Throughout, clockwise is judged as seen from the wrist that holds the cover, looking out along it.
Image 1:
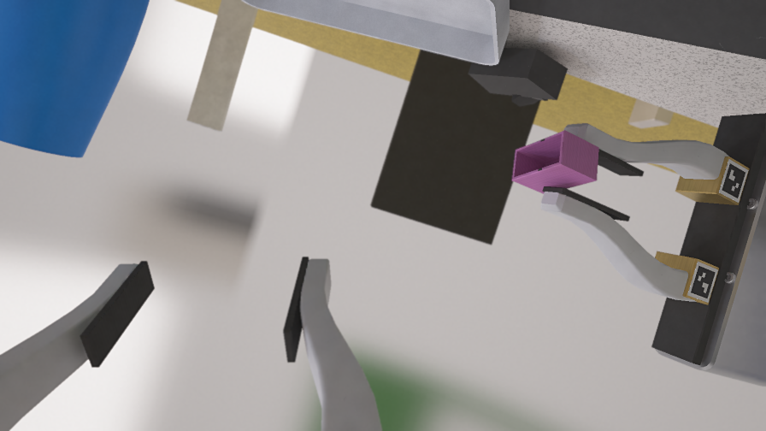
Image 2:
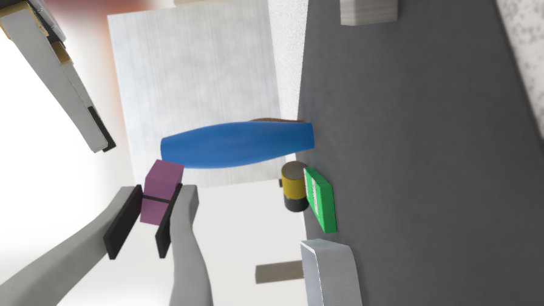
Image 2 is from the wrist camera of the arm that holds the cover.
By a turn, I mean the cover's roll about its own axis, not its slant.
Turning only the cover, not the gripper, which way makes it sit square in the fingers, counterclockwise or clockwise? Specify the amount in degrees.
Counterclockwise, 17 deg
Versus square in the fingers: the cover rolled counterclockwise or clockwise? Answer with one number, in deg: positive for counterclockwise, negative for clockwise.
-17
